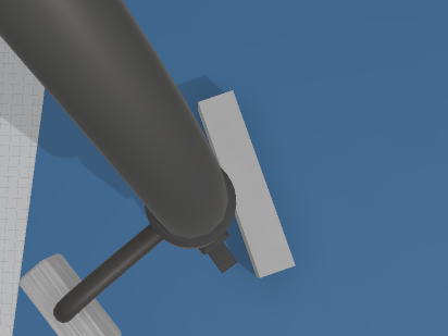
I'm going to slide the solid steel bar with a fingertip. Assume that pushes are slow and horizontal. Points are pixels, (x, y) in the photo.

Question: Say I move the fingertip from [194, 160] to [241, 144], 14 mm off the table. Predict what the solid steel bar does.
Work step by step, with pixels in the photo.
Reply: In the photo, it goes mostly right.
The center of mass is at [244, 185].
The push's line passes above the center of mass.
Pushing right, above the center of mass, turns it clockwise.
Answer: It slides, and turns clockwise by about 20° (seen from above).
